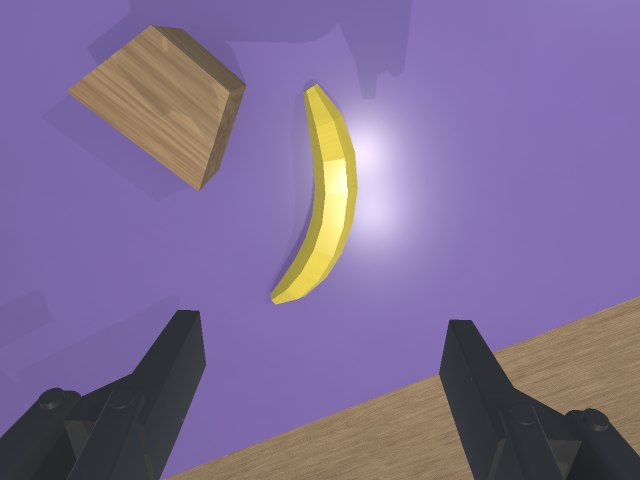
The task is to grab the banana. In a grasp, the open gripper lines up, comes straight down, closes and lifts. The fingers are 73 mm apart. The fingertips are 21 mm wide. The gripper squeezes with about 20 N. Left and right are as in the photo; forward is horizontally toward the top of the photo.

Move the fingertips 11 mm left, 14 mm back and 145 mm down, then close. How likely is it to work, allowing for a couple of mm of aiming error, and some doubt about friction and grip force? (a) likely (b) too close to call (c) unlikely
a

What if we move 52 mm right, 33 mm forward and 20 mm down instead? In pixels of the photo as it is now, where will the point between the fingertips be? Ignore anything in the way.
(491, 219)

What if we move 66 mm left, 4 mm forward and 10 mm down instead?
(119, 311)

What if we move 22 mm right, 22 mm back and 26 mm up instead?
(402, 471)

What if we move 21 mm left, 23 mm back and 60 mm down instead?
(278, 297)

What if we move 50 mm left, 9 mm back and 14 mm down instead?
(180, 336)

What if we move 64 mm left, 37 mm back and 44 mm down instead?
(179, 342)

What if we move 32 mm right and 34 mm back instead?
(418, 425)

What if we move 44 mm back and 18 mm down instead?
(323, 403)
